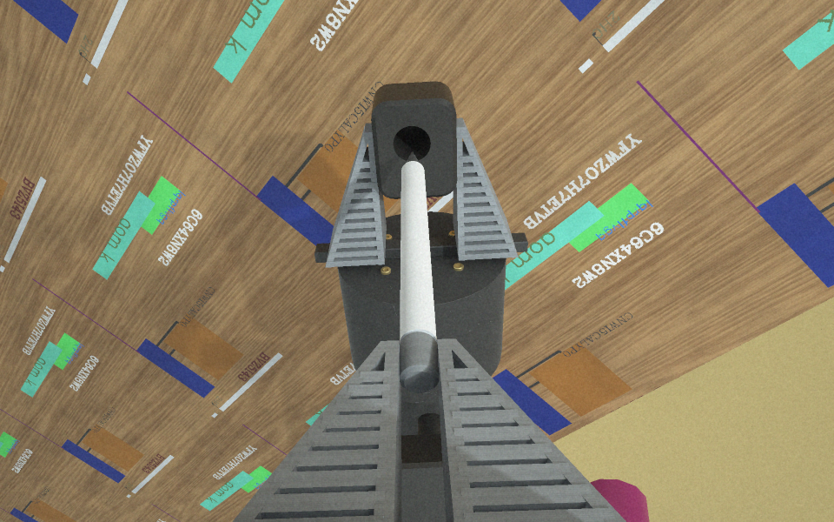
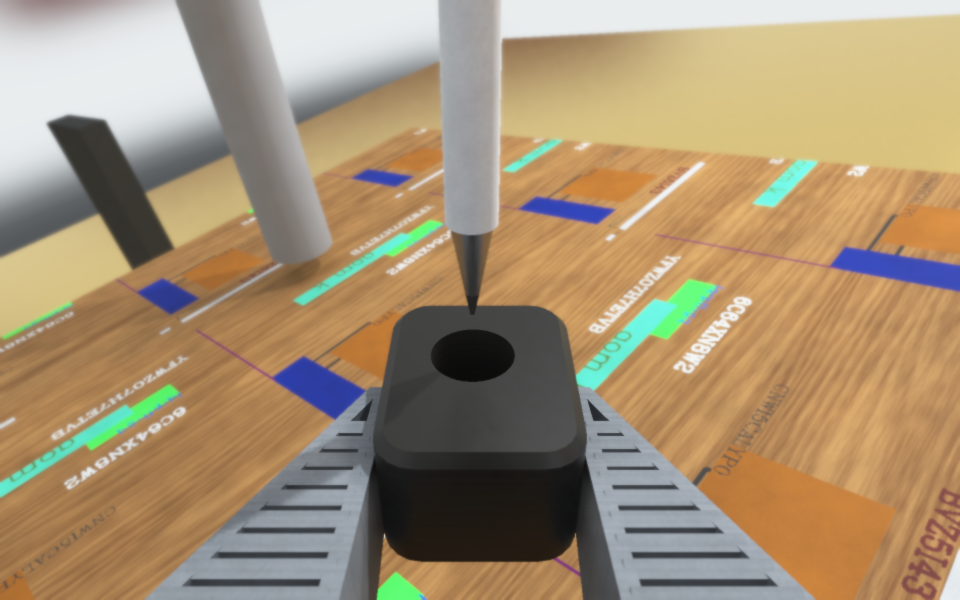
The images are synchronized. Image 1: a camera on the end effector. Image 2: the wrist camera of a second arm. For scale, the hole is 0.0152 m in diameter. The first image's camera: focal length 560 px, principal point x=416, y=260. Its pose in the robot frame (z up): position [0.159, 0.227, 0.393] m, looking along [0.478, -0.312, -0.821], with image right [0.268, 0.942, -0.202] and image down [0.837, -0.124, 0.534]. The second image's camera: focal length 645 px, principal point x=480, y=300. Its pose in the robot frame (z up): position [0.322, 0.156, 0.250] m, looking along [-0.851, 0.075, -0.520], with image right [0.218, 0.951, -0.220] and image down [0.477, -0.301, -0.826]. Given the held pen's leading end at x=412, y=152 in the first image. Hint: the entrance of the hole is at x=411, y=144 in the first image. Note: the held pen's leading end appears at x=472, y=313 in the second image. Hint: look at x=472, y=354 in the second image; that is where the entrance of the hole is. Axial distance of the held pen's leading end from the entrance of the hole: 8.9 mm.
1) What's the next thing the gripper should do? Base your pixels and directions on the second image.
It's lined up and straight, so slide it straight in.
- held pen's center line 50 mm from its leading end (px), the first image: x=414, y=215
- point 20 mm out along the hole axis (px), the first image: x=412, y=164
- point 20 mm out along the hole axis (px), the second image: x=472, y=257
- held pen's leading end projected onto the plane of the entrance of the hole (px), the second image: x=472, y=354
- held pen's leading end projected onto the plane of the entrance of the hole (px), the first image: x=411, y=144
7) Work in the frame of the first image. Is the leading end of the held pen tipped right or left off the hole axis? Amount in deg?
0°
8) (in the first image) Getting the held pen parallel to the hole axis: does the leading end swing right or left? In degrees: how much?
0°
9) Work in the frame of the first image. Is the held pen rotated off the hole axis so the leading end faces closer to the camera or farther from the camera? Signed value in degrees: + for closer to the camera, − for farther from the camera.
0
